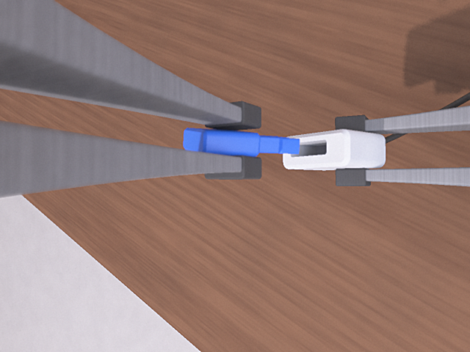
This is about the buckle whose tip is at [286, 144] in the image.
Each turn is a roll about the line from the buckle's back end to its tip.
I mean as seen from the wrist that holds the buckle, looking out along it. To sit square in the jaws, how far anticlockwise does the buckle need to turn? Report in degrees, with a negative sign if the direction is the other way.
9.8
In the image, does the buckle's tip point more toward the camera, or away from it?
Away
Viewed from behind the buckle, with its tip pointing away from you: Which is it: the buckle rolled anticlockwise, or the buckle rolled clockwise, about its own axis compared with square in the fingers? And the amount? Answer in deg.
Clockwise, 9.8°
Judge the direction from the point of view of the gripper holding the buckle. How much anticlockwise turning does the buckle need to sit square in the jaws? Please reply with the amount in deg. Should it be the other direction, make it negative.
9.8
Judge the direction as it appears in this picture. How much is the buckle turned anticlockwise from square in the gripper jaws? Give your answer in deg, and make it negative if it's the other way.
-9.8
